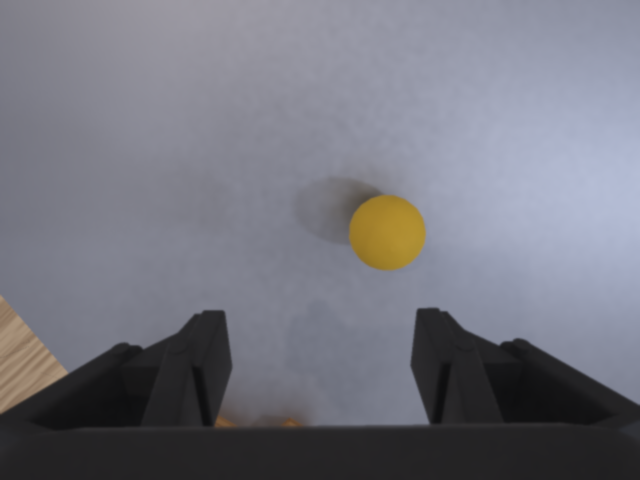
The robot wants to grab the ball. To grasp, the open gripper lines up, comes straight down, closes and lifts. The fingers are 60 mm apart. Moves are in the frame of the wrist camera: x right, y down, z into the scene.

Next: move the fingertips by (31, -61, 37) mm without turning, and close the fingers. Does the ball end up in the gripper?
No

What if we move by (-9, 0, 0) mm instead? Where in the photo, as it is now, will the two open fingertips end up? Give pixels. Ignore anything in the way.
(203, 340) and (386, 338)

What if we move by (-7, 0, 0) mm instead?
(209, 340) and (392, 338)

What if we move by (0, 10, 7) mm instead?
(234, 363) and (407, 361)

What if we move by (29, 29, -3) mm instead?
(317, 434) and (505, 432)
